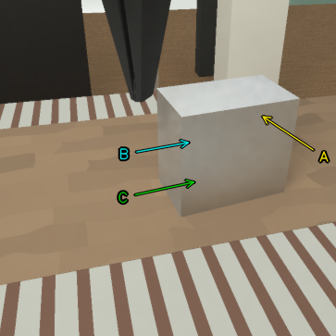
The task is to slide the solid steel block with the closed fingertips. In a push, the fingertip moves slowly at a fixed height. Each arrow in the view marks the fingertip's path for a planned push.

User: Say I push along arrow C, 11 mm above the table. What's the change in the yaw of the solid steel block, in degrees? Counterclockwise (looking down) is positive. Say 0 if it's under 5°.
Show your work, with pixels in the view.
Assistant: The push goes from [134, 194] to [193, 182].
In the view, it goes mostly right.
The center of mass is at [223, 142]. Projected to the push's height, it's at [221, 176].
The push's line passes through the center of mass.
Pushing right, through the center of mass, slides it with almost no turn.
Answer: 0
